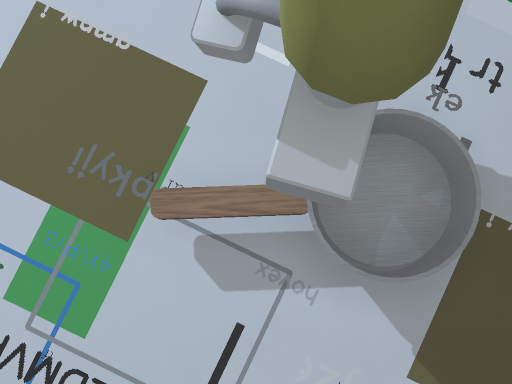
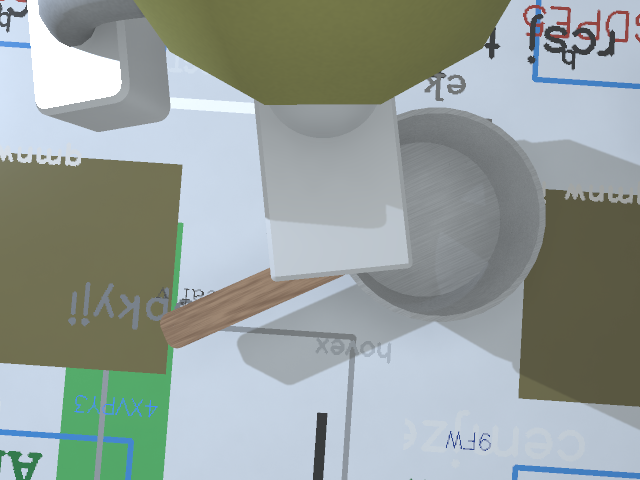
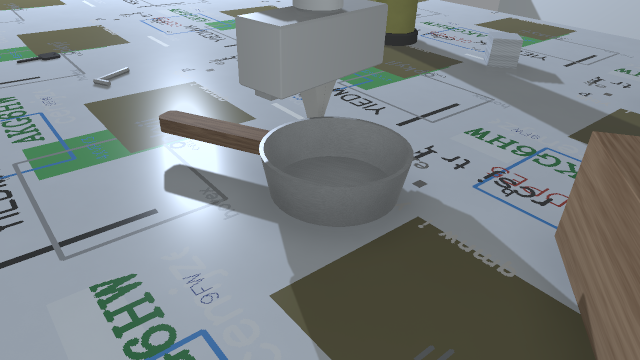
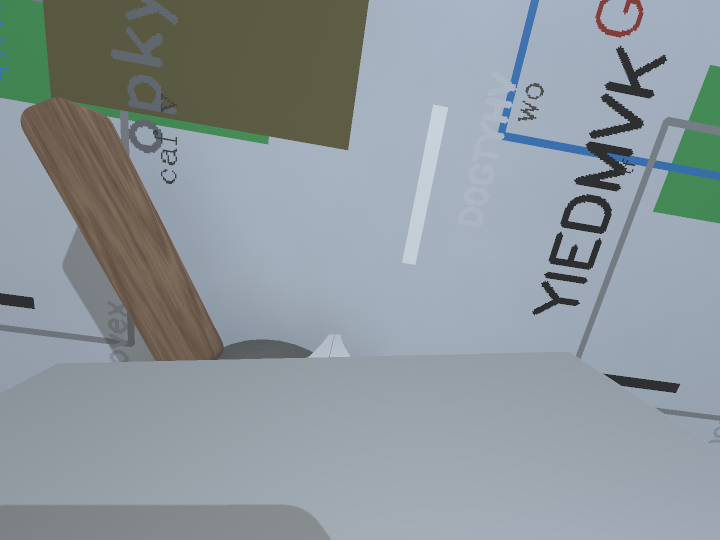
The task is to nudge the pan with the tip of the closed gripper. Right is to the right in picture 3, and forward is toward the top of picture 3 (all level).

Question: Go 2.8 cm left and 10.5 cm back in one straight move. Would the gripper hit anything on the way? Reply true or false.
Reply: true
